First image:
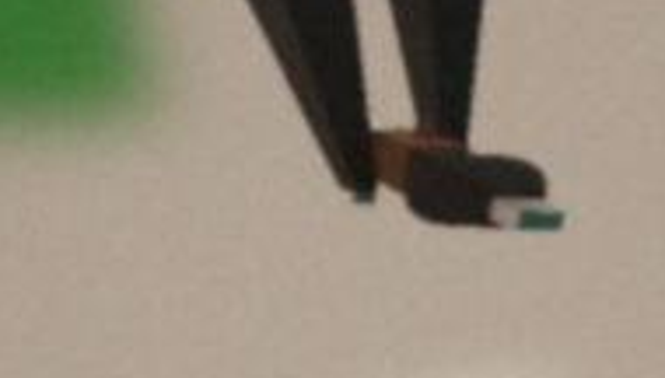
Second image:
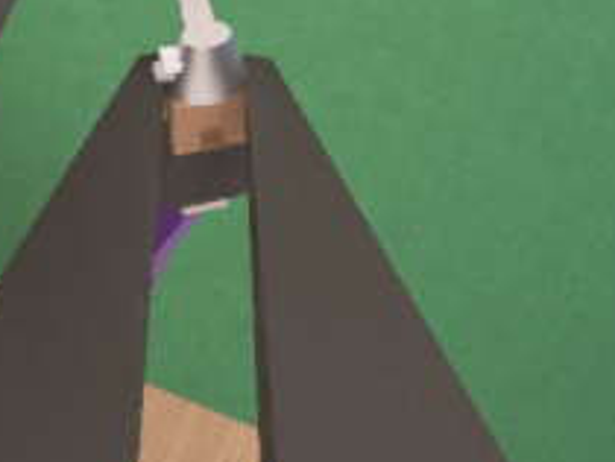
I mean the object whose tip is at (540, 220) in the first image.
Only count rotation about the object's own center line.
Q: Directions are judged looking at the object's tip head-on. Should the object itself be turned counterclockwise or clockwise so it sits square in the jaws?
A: counterclockwise
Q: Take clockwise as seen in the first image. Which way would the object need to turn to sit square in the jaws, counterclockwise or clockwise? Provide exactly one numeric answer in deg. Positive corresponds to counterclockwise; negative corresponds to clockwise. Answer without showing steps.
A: +13
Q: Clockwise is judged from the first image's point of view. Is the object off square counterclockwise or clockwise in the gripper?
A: clockwise
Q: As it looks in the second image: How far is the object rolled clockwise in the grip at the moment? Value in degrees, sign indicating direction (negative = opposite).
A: -13
